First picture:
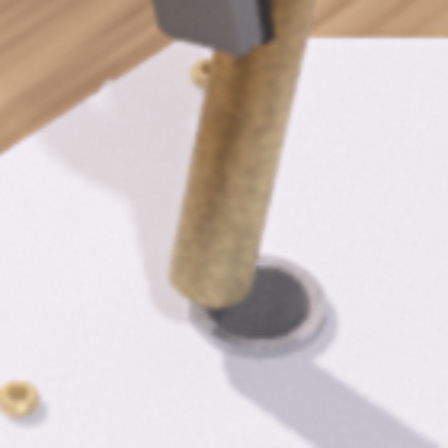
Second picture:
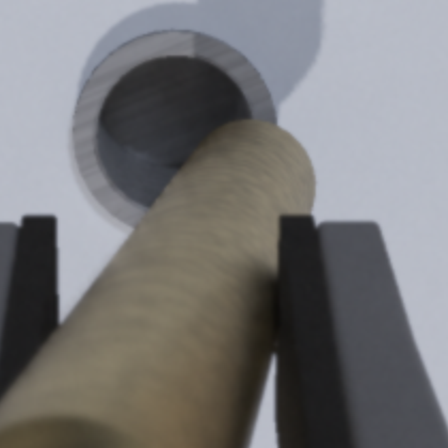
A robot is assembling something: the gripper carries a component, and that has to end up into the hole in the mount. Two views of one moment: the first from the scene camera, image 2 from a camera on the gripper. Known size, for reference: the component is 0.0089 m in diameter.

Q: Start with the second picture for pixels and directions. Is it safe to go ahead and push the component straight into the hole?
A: No. Tilt the component's tail end 9° to the right, pivoting on its leading end. Move the component 5.2 mm to the left and 2.7 mm toward the top of the picture. Then slide it straight in.
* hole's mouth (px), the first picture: (258, 300)
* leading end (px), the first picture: (207, 288)
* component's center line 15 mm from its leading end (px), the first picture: (232, 173)
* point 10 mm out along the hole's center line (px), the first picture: (263, 231)
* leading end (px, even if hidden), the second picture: (252, 181)
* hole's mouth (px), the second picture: (175, 134)
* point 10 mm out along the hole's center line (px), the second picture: (179, 161)
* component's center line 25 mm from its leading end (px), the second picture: (213, 260)
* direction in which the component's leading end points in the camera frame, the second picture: [0.12, 0.00, 0.99]
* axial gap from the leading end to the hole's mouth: 3.5 mm
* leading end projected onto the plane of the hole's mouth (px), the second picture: (248, 171)
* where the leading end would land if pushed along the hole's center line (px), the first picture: (206, 312)
